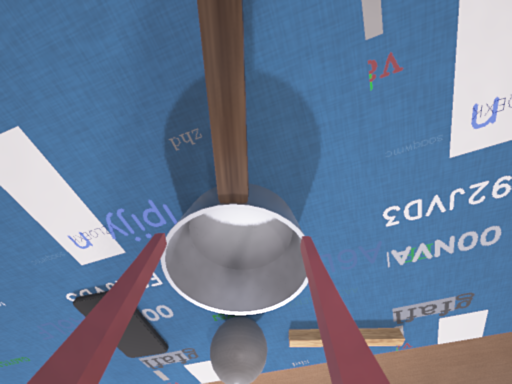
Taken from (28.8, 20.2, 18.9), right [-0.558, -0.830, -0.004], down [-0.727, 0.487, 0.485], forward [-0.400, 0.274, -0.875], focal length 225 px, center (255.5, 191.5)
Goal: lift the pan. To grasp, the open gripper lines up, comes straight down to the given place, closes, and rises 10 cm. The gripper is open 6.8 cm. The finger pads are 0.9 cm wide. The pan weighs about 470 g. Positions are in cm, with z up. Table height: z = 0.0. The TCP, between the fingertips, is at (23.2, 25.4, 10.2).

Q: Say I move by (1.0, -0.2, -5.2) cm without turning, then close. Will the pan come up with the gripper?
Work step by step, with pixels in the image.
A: Open fingertips: (183, 177) and (283, 179)
Their height above the table: 5.0 cm
Way in: clear.
Between the pads: nothing. They close 0.3 cm short of it.
Answer: No.

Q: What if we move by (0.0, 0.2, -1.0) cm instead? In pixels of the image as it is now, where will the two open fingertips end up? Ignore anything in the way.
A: (169, 227) and (294, 230)

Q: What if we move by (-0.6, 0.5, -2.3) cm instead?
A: (180, 222) and (291, 224)

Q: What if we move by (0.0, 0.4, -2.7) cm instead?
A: (176, 211) and (287, 213)

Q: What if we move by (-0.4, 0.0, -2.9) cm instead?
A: (187, 211) and (296, 213)

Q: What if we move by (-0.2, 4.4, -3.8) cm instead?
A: (142, 231) and (238, 233)

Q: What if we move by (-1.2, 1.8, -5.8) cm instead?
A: (186, 208) and (274, 210)

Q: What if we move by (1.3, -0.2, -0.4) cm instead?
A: (152, 214) and (290, 217)
